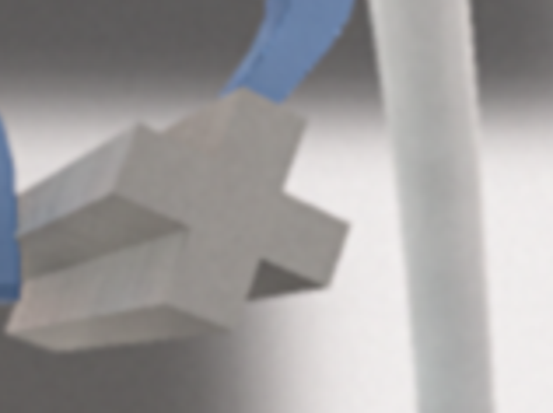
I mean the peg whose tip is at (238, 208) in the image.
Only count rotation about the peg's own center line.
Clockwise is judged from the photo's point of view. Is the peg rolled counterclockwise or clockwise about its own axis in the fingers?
clockwise
